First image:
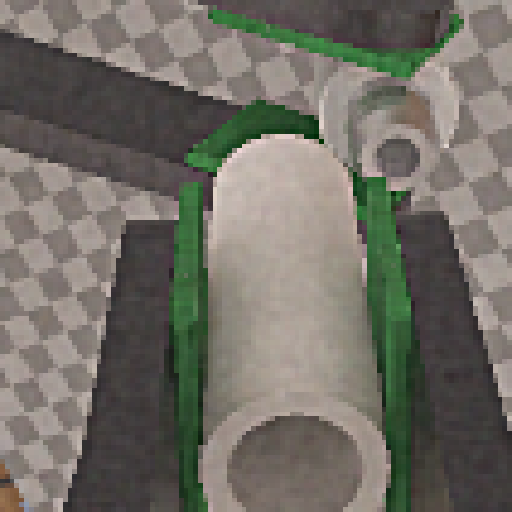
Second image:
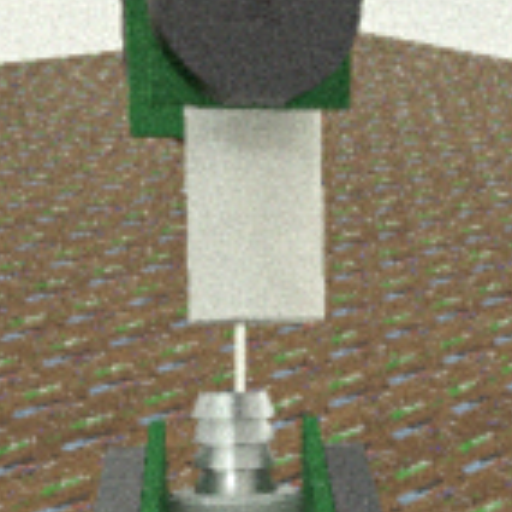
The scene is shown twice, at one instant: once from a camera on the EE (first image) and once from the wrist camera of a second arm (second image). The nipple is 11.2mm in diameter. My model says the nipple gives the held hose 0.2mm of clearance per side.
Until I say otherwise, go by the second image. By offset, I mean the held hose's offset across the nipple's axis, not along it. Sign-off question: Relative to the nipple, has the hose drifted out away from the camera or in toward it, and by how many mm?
In toward the camera, 13.5 mm
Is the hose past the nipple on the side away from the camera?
No
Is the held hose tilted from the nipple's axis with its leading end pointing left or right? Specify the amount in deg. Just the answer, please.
0°
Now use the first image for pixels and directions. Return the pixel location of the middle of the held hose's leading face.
x=282, y=196
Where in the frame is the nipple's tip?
x=397, y=158
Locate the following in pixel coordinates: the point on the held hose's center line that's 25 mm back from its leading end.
x=287, y=306
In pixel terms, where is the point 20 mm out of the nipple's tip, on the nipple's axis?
x=413, y=235
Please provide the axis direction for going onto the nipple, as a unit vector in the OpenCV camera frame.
[-0.04, -0.42, 0.91]
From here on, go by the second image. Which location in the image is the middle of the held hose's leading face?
x=257, y=322
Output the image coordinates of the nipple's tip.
x=233, y=393
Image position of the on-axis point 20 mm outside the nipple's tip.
x=229, y=238
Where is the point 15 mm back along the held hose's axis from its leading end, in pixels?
x=254, y=195
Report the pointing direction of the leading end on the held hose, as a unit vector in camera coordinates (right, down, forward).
[0.02, 1.00, 0.03]
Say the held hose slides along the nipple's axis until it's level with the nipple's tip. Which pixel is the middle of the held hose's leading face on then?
x=258, y=395
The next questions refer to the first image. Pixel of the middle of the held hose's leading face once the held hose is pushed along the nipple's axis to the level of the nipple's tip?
x=281, y=164
